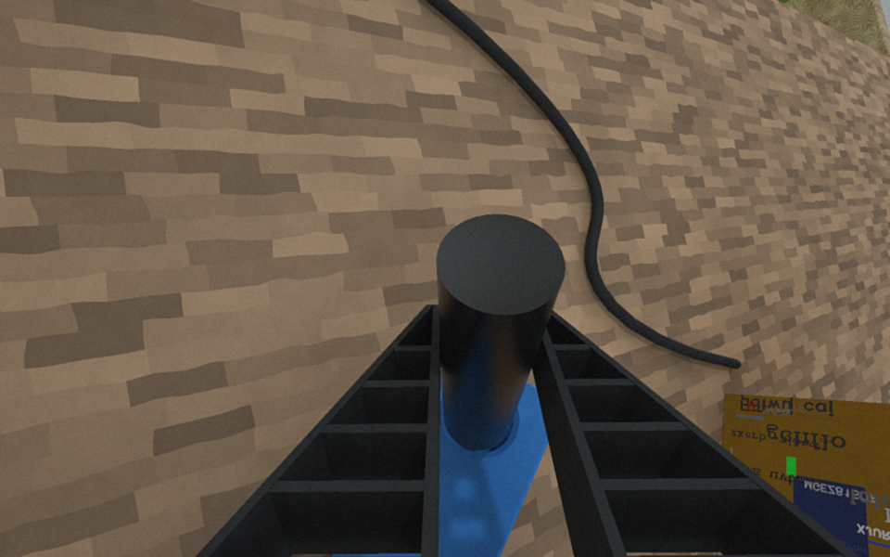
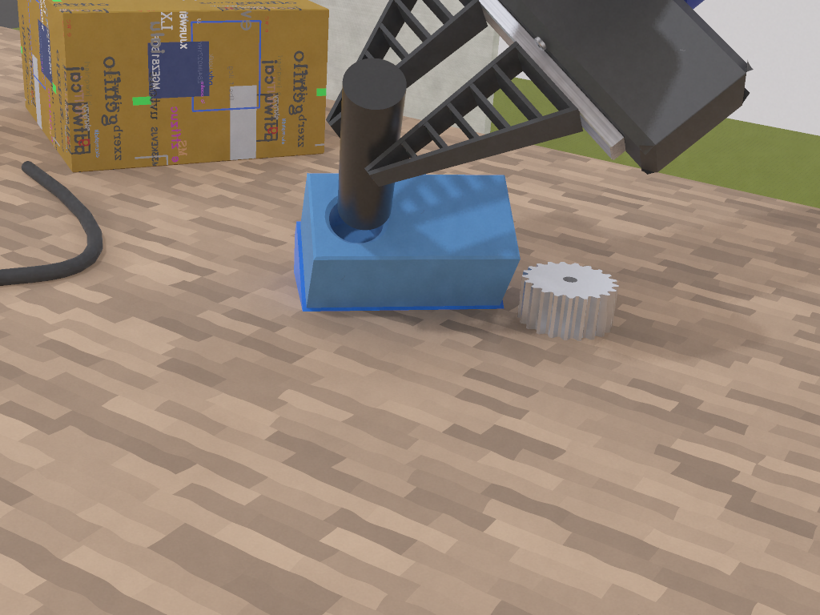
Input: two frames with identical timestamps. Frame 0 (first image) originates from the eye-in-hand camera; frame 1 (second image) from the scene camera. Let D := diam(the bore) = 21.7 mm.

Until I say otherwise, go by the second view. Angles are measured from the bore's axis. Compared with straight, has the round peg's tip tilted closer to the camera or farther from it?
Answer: Farther from the camera.

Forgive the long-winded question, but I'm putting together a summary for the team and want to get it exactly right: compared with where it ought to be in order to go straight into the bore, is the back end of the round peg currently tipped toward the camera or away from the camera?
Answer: Toward

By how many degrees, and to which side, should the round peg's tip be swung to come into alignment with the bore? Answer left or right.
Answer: 4 degrees, left
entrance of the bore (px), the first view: (480, 416)
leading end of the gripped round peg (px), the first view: (477, 414)
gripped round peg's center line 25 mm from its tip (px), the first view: (482, 382)
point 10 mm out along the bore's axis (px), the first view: (482, 409)
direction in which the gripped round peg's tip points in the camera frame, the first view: [0.01, 0.59, 0.81]
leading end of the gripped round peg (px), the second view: (364, 206)
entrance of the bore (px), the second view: (356, 217)
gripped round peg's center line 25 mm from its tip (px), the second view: (367, 170)
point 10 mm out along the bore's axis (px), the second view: (359, 202)
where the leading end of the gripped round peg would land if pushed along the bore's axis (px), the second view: (361, 219)
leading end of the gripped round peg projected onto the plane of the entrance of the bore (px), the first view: (475, 420)

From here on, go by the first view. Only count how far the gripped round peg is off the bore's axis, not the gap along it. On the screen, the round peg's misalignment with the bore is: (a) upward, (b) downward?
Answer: (b) downward

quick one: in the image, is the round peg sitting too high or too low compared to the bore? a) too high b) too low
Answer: b
